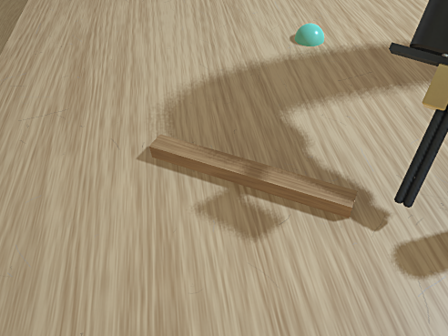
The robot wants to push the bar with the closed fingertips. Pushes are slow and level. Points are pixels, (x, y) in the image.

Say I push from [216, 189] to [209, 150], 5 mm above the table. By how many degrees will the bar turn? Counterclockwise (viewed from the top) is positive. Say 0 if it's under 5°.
-22
